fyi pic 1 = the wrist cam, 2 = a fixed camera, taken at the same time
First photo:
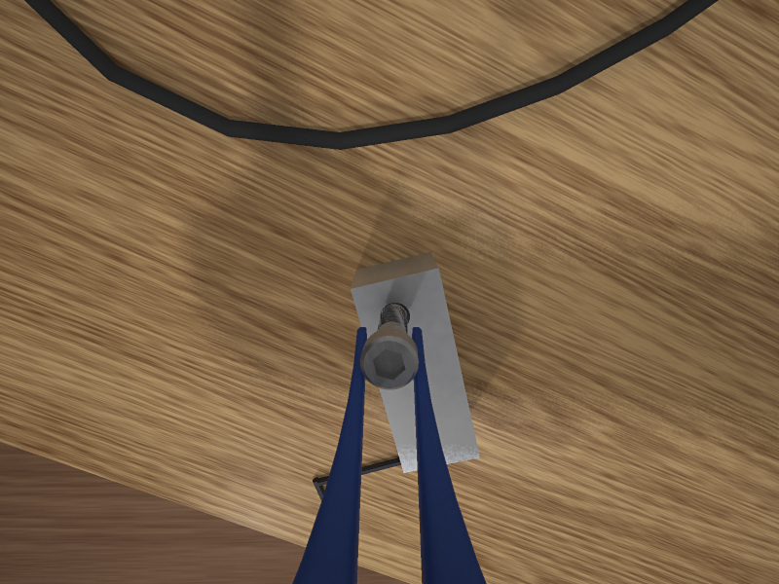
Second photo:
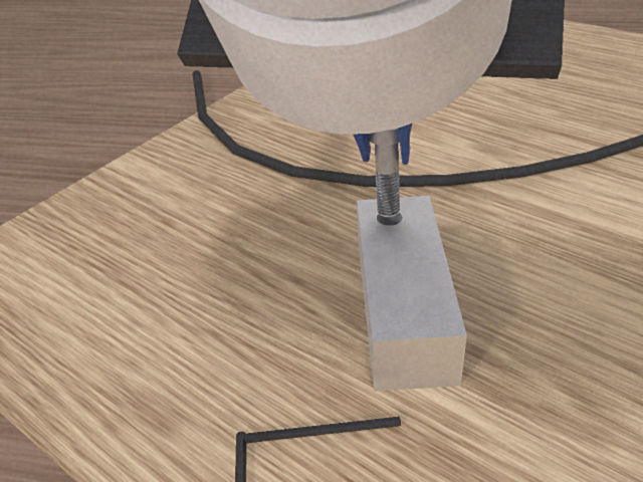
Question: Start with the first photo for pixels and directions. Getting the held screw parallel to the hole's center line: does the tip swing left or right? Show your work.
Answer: Tip at (393, 316)
30 mm back along its center line: (389, 356)
If it were straight, that would be at (395, 364)
The difference has a component of 4.9 px left
At about 4.51 px/mm, that's 4.9 / 4.51 = 1.1 mm
Its tail end leans asin(1.1 / 30) = 2° that way, so its tip points right
=> left

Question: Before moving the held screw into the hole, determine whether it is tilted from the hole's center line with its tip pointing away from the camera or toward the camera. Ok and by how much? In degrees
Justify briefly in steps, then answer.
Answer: If it were straight, the held screw would be seen about 21° from end-on
It's seen about 17° from end-on
Its tail end leans 21 - 17 = 4° toward the camera, so its tip points away from the camera
=> away, 4°

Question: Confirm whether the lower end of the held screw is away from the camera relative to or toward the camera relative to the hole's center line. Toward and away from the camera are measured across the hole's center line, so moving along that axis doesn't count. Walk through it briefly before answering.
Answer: The first photo: tip at (393, 316), hole at (395, 316)
The second photo: tip at (388, 211), hole at (389, 217)
Let g be the gap along the axis, d the offset away from the first photo's camera, and s the offset to the right in the first photo
s ≈ -0.4 mm
In the first photo it looks -0.1 mm out along the axis: 0.36 g + 0.93 d = -0.1
In the second photo it looks 2.2 mm out along the axis: 0.79 g - 0.61 d - 0.06 s = 2.2
Solving: g = 2.1 mm, d = -0.9 mm
=> toward

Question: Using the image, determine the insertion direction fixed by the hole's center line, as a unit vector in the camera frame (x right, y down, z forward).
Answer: [0.00, -0.30, 0.95]

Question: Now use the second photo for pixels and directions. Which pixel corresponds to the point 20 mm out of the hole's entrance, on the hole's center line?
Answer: (389, 169)

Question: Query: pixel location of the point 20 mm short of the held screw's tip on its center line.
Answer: (387, 160)

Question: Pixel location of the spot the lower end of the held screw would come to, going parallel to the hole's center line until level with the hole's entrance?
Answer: (388, 216)

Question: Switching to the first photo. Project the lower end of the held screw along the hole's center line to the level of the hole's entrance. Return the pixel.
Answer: (393, 313)

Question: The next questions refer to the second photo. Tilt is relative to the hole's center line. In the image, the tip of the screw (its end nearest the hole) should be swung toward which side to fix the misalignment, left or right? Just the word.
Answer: left

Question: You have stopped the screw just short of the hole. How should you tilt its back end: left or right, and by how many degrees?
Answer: Right, 2°
